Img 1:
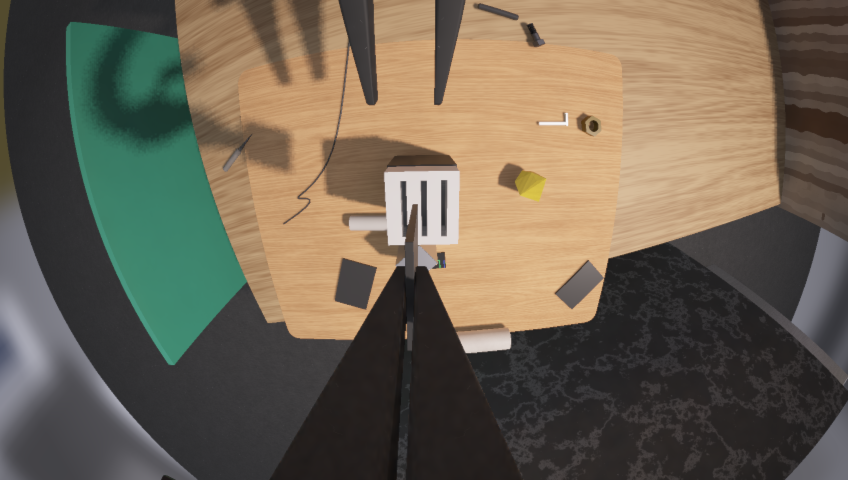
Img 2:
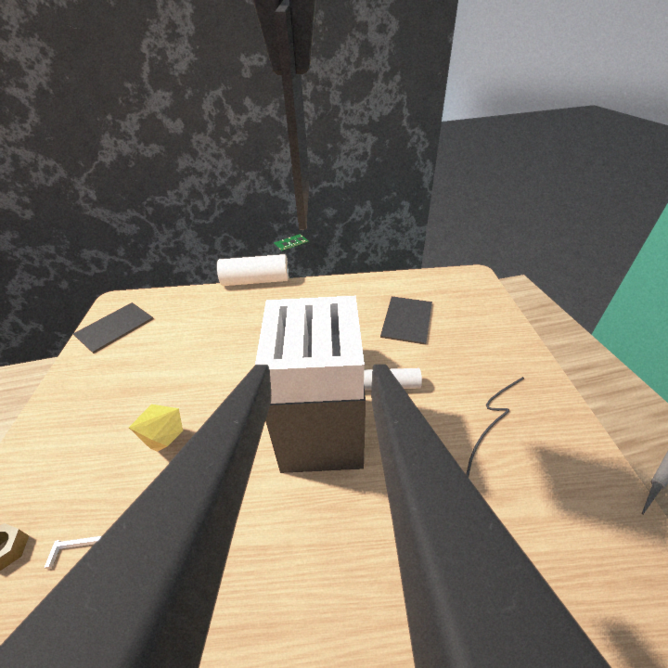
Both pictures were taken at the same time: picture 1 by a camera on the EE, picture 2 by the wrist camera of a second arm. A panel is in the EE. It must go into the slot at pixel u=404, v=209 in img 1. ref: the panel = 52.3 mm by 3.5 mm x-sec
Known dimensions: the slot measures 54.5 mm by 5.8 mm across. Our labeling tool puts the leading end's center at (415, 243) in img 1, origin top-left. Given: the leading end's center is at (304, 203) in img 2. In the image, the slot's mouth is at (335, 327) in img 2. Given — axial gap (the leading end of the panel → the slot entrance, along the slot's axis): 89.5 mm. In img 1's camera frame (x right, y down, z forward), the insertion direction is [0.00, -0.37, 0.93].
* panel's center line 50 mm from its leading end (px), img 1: (412, 274)
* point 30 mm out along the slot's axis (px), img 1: (402, 219)
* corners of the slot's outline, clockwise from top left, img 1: (399, 181), (406, 180), (408, 236), (402, 237)
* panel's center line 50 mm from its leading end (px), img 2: (294, 91)
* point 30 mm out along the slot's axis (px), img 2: (333, 292)
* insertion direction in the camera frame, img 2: [0.04, 0.74, 0.67]
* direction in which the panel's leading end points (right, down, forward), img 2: [0.03, 0.69, 0.73]
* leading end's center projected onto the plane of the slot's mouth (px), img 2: (316, 331)
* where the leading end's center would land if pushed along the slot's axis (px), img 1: (417, 206)
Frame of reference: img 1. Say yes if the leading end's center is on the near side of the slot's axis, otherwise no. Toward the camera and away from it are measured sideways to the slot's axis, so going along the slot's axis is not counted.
yes
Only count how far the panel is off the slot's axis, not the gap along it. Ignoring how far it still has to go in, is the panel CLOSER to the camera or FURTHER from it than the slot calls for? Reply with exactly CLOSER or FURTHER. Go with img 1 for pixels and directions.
CLOSER
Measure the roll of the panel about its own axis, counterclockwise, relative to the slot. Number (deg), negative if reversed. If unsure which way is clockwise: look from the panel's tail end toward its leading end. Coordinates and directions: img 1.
-1
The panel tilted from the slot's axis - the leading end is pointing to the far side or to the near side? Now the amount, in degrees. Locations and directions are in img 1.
far side, 4 degrees
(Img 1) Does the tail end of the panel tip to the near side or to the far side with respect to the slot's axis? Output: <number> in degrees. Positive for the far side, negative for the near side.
-4
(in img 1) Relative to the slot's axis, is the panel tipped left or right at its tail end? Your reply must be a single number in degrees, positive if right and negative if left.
-1
